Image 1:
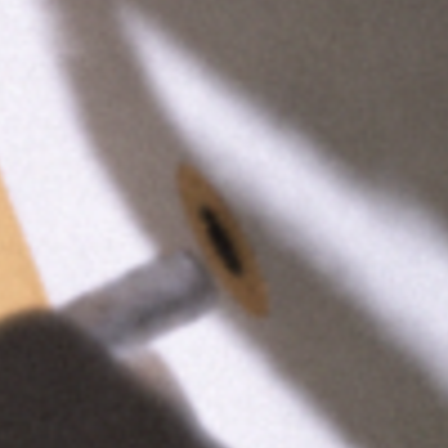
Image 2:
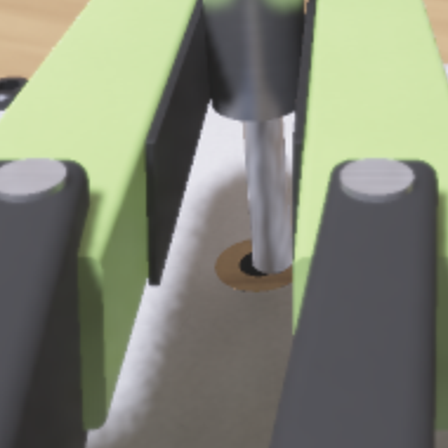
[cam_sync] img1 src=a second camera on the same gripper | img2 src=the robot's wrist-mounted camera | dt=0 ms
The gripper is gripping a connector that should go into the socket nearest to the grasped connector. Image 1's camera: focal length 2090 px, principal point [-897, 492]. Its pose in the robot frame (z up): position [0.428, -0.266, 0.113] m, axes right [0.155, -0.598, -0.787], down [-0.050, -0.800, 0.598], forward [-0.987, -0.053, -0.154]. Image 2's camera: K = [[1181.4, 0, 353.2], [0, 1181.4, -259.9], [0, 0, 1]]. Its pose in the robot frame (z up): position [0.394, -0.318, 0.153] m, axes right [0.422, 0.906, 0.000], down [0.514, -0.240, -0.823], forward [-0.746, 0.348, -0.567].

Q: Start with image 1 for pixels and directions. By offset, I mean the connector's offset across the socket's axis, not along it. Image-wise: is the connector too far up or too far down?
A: Too far down
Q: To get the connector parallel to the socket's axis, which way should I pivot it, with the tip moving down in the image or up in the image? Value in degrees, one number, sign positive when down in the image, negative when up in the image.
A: 2
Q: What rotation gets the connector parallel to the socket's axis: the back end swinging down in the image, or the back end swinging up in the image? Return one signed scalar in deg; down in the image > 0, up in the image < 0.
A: -2
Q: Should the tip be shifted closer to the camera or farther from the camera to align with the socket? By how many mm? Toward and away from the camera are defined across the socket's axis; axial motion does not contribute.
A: farther, 4.7 mm
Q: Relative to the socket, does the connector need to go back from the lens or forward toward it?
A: Back from the lens, 4.7 mm.
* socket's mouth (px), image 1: [221, 240]
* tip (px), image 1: [203, 274]
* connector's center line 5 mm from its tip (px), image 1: [110, 320]
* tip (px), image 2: [273, 266]
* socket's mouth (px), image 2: [260, 263]
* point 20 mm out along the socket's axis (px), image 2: [253, 81]
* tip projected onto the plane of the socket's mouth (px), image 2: [274, 290]
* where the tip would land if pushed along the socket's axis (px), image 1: [254, 251]
